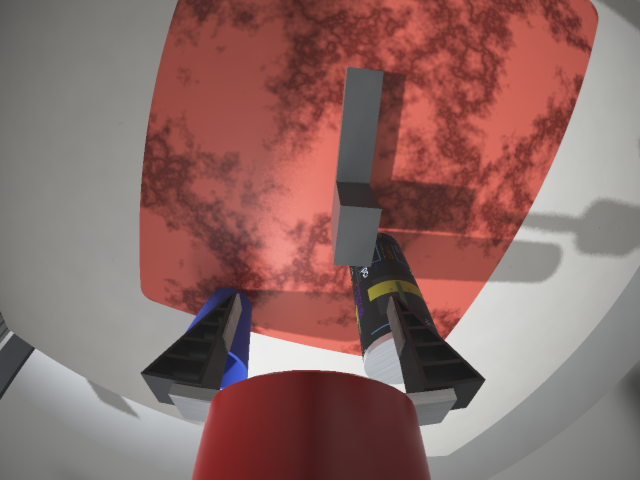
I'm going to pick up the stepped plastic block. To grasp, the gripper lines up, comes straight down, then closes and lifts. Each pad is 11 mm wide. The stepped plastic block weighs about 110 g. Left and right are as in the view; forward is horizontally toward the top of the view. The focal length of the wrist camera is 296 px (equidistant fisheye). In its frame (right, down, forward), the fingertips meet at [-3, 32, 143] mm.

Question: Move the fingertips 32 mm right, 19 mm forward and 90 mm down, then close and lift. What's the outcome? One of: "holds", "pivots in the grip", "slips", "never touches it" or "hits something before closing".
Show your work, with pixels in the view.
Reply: Open fingertips: [309, 200] and [408, 204]
Their height above the table: 48 mm
Way in: clear.
The fingers overlap it by 20 mm from their tips.
Width at the pads: 28 mm
Once gripped, the pads press on it head-on.
Weight: about 110 g
Center of mass: [354, 189], 1 mm horizontally from the middle of where it's gripped
The pads can hold that.
Answer: holds

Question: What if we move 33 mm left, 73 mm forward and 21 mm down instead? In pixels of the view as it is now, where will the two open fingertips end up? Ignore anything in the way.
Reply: [169, 149] and [322, 145]
